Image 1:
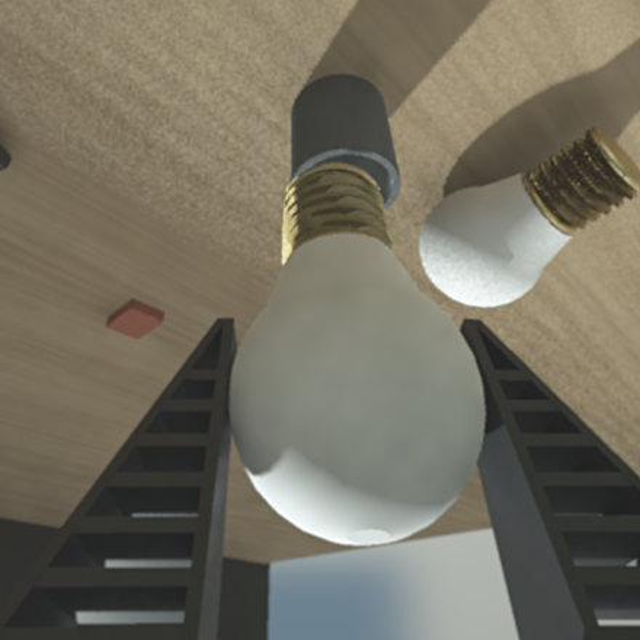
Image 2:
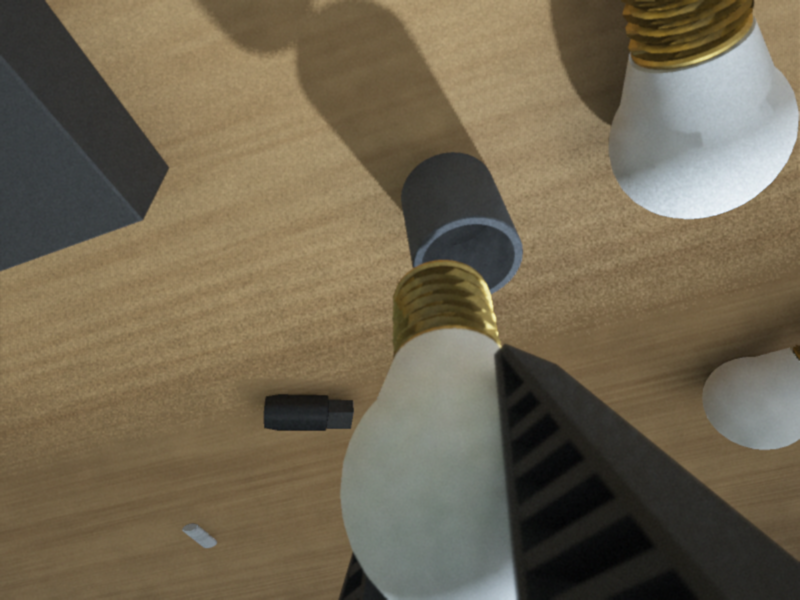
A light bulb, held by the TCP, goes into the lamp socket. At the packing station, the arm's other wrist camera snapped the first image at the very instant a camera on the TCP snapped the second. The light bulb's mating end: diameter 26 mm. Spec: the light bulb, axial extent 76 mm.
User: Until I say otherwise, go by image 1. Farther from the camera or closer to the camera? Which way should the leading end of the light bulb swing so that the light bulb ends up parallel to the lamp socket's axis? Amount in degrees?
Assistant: closer, 5.8 deg
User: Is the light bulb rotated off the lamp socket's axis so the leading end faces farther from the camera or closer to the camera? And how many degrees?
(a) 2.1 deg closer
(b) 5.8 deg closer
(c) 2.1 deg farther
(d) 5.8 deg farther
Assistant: d
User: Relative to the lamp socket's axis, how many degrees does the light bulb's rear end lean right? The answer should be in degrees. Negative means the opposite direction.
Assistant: 1.5
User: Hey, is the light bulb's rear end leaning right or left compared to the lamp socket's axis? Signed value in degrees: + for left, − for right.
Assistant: -1.5
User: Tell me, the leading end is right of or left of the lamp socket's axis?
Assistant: left
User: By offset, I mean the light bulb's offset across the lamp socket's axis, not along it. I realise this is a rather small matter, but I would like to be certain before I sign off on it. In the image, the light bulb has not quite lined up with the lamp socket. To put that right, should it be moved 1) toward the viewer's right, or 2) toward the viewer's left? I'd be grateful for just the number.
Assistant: 1
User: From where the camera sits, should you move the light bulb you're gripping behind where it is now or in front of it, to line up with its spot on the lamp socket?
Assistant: Behind
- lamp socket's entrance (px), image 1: (345, 189)
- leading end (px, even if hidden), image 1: (331, 200)
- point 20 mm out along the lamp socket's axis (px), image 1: (350, 243)
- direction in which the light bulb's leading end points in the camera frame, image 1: [-0.01, -0.65, 0.76]
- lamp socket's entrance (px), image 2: (468, 263)
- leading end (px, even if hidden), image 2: (440, 296)
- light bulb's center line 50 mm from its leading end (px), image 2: (459, 465)
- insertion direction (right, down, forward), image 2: [-0.09, -0.69, 0.72]
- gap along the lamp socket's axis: 12.4 mm
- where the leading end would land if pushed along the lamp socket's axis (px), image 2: (434, 266)
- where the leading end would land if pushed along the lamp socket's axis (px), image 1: (329, 168)
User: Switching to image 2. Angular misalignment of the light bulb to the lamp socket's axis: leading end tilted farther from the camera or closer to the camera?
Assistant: farther
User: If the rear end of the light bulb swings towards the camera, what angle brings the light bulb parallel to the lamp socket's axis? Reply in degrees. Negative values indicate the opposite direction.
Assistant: -4.6
